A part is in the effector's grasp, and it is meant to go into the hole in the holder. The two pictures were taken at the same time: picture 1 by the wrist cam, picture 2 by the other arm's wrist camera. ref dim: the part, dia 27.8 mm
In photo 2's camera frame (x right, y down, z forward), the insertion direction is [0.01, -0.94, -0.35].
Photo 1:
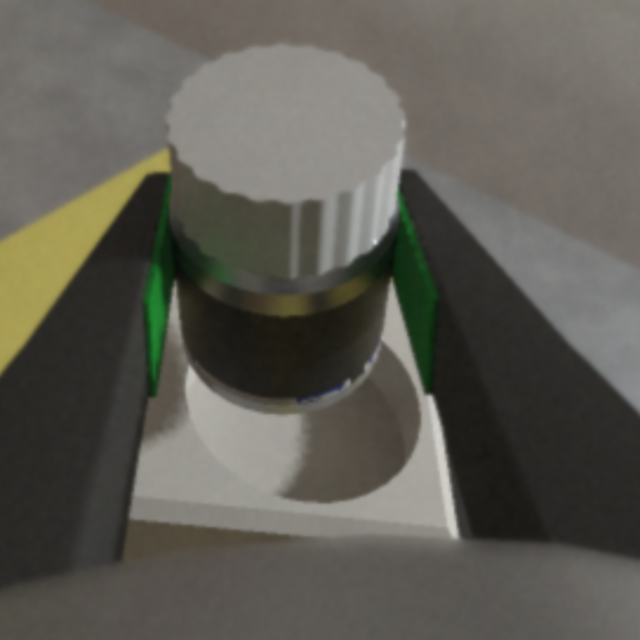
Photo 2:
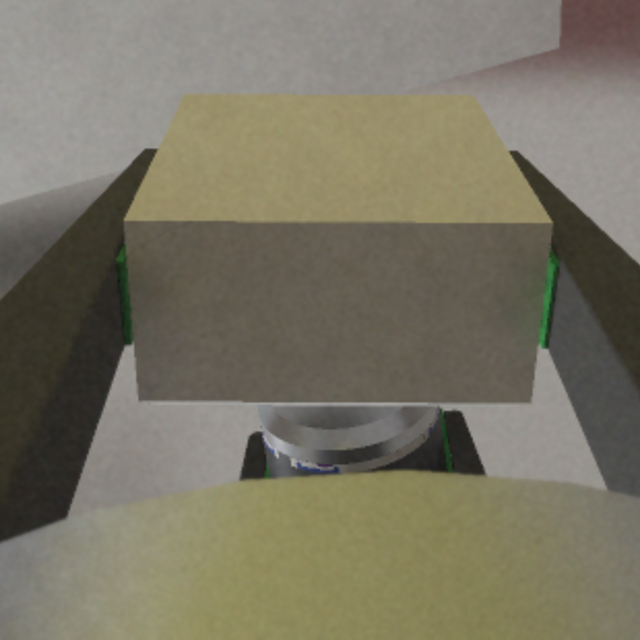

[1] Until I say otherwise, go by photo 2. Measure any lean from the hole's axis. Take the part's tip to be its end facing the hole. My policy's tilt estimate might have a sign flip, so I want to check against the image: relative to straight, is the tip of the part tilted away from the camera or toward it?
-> The tip is tilted away from the camera.

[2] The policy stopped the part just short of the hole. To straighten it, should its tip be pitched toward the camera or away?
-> Its tip should be pitched toward the camera.

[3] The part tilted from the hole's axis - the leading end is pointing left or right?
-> left

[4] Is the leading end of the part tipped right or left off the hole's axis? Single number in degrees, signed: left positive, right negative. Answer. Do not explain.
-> 9

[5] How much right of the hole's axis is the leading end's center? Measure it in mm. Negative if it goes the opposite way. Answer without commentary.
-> 5

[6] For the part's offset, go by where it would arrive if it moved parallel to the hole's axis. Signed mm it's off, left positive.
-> -5 mm

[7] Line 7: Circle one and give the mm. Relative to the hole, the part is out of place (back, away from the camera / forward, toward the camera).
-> Back, away from the camera, 1 mm

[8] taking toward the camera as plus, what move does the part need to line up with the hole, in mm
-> +1 mm
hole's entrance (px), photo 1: (304, 393)
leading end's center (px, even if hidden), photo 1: (281, 334)
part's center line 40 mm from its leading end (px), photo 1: (285, 122)
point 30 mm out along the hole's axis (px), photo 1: (347, 251)
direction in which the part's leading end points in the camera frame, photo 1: [0.01, 0.72, 0.70]
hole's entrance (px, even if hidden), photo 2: (309, 321)
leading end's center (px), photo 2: (344, 381)
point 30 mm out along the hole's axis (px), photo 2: (308, 481)
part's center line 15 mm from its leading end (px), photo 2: (357, 463)
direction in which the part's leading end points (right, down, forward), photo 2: [-0.15, -0.95, -0.27]
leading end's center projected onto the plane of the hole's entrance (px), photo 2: (346, 318)
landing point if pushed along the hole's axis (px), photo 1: (268, 384)

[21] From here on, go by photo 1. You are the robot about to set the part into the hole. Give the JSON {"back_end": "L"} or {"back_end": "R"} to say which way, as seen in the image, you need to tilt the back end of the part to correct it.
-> {"back_end": "R"}

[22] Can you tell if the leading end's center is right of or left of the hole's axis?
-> left

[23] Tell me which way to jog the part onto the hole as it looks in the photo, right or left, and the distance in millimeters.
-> Right, 6 millimeters
